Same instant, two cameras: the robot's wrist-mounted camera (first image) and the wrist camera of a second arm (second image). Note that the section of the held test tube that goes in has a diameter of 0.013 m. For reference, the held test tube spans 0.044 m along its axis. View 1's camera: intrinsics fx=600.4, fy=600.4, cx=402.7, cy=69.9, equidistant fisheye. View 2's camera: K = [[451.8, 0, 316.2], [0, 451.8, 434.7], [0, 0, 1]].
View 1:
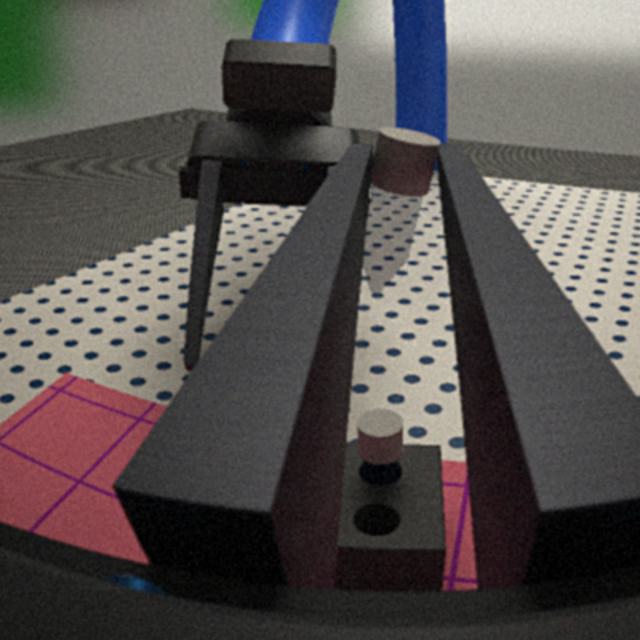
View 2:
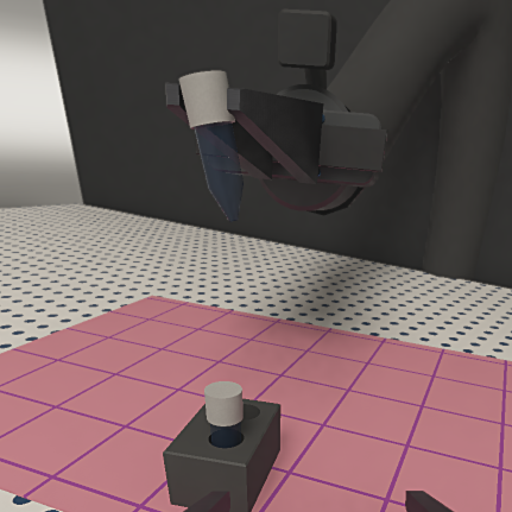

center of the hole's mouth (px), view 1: (376, 519)
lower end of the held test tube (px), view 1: (375, 290)
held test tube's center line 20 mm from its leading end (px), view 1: (390, 223)
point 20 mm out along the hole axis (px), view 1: (376, 479)
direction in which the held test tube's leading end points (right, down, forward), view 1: [-0.21, 0.97, 0.09]
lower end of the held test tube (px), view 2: (233, 220)
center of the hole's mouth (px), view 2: (244, 411)
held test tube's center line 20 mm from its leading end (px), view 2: (220, 159)
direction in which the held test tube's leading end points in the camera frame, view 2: [0.14, 0.84, 0.52]
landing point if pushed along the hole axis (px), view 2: (241, 417)
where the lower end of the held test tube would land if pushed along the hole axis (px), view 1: (376, 508)
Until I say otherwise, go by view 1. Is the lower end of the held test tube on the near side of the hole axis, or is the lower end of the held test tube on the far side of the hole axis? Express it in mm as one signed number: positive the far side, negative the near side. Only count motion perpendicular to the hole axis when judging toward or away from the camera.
5
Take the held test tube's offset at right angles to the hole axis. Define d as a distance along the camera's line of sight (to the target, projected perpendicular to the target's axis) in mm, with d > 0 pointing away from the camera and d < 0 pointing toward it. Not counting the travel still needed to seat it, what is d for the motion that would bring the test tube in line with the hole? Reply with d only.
-5
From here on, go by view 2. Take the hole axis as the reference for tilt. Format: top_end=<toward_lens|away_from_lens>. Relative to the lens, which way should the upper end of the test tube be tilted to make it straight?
top_end=toward_lens
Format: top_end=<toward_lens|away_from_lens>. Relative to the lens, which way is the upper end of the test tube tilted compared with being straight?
top_end=away_from_lens
